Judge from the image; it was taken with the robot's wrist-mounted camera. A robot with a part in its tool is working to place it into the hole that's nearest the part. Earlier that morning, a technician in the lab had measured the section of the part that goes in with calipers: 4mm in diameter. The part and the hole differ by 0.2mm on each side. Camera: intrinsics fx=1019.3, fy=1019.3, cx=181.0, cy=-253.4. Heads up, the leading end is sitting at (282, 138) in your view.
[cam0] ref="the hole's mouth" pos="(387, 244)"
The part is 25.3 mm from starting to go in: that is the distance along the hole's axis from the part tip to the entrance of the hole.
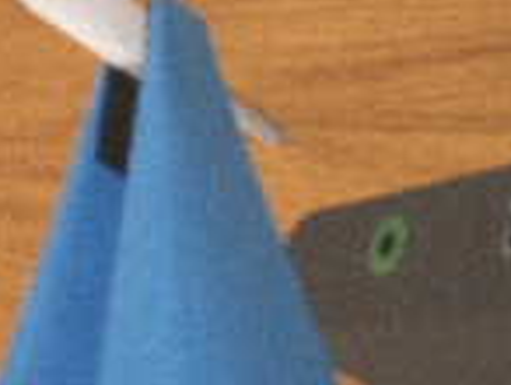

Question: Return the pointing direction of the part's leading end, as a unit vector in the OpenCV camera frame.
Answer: [0.80, 0.58, 0.13]
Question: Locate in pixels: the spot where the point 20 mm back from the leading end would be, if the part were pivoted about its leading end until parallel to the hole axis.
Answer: (173, 69)
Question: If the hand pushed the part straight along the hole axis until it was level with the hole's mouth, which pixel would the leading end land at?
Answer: (416, 222)
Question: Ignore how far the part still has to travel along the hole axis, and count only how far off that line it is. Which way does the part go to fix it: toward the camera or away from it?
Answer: Away from the camera, 5.1 mm.
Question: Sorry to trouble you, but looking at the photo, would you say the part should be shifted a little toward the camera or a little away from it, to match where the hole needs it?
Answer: away
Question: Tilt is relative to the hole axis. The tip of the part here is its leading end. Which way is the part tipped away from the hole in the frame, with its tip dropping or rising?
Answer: dropping
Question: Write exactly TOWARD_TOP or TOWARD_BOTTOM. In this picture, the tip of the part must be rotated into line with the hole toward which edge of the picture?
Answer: TOWARD_TOP
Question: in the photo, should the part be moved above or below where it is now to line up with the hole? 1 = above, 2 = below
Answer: 2
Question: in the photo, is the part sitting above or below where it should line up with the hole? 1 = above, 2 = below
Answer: 1
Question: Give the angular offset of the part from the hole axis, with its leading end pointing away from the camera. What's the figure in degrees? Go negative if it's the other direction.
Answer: 2
